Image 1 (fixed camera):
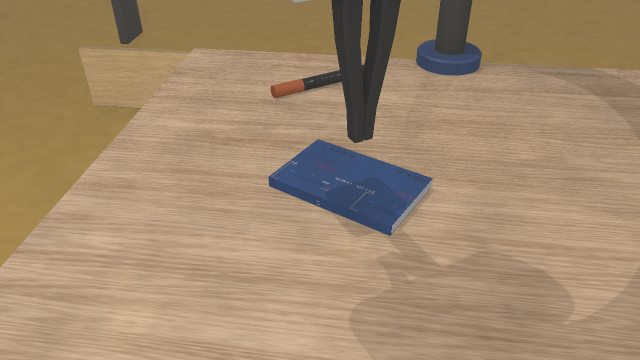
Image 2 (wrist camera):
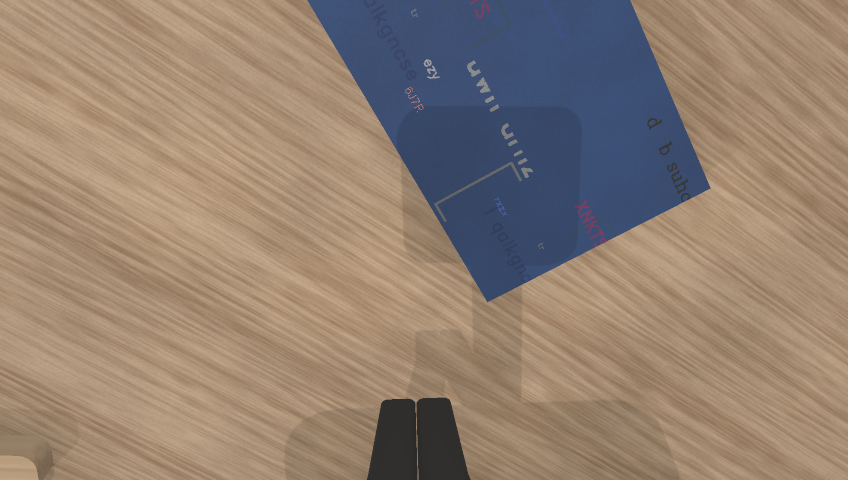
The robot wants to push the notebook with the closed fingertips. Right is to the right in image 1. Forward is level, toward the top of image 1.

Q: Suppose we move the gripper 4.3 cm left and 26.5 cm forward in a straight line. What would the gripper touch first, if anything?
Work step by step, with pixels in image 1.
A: Path of the gripper's tip: [360, 137] to [308, 20]
Height above the table: 9.7 cm to 9.7 cm
Nothing is in the way.
Answer: Nothing
